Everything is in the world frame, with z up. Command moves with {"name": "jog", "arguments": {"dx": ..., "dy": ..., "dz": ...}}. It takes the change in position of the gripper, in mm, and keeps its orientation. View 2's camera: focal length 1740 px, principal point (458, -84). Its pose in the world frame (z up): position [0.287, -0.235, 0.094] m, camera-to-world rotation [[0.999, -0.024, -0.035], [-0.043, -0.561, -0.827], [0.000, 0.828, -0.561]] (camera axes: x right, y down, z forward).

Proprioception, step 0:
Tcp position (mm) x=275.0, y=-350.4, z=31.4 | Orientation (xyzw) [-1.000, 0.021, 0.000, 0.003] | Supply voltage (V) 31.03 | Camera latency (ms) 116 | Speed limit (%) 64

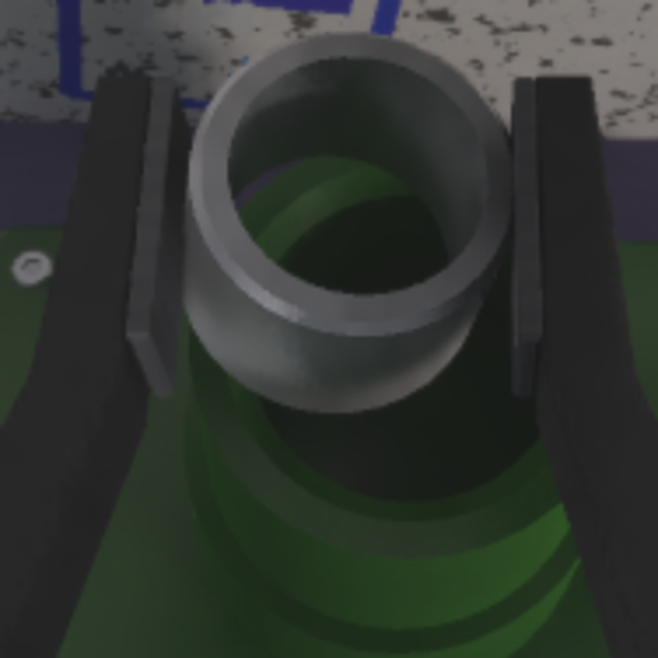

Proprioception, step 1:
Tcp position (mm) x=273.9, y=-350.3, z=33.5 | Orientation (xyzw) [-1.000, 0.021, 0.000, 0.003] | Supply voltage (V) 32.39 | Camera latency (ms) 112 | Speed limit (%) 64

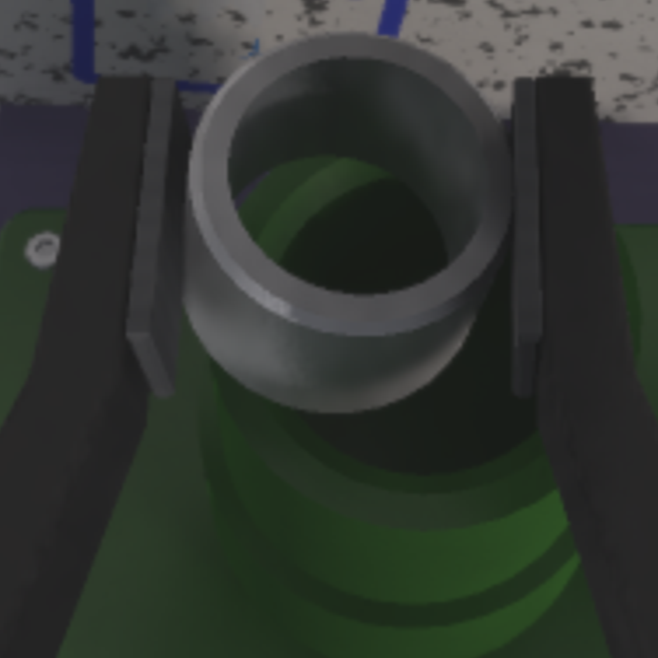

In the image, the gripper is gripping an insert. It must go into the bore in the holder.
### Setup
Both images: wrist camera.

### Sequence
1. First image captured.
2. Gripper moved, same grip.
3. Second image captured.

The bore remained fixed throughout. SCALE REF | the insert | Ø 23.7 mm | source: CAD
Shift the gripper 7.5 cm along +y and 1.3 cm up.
{"name": "jog", "arguments": {"dx": 0.0, "dy": 75.0, "dz": 13.0}}
